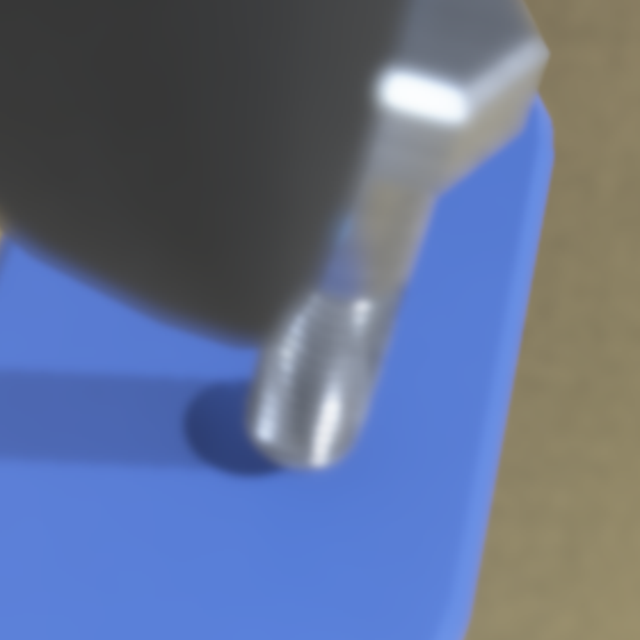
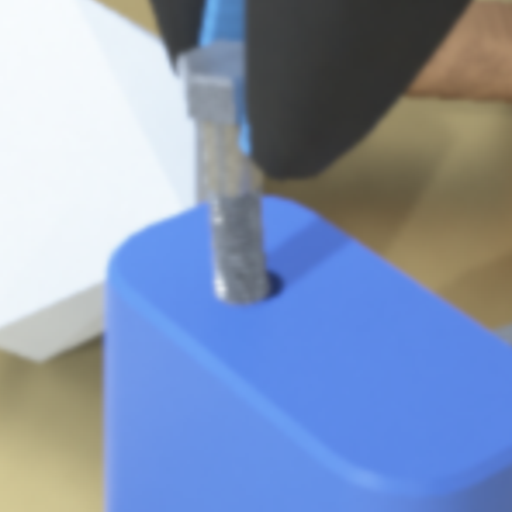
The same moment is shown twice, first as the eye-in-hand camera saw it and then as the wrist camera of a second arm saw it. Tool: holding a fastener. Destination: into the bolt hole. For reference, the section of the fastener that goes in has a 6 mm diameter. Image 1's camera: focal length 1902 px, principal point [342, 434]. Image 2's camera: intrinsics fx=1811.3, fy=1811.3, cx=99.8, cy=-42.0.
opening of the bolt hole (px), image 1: [246, 427]
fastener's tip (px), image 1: [301, 423]
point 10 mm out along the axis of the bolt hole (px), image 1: [265, 293]
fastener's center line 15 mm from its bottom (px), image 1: [354, 234]
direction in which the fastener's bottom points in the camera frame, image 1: [-0.17, 0.55, 0.82]
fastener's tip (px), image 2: [241, 292]
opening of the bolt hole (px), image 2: [256, 284]
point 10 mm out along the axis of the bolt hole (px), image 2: [259, 207]
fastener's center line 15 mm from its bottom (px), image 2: [233, 174]
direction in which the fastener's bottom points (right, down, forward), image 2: [0.09, 0.91, 0.39]
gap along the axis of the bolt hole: 0.4 mm
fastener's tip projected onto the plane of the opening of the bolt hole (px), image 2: [241, 295]
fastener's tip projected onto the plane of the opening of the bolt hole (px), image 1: [300, 428]

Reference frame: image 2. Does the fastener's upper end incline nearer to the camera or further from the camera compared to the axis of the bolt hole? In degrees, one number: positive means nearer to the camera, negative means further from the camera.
-1

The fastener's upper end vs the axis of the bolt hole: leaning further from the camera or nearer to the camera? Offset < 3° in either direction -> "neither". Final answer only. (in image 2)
neither

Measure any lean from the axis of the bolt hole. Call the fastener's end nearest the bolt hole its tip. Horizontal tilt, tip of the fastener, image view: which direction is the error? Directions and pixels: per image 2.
Right

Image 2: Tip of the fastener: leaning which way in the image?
Right

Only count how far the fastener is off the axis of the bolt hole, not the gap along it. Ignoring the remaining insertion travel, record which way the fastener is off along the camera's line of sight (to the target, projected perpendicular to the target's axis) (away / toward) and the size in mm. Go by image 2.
Toward, 2.3 mm

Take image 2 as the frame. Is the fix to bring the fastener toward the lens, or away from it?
Away from the lens, 2.3 mm.

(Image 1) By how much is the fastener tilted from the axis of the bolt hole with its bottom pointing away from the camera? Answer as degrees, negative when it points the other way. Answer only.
4

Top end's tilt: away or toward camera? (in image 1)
toward
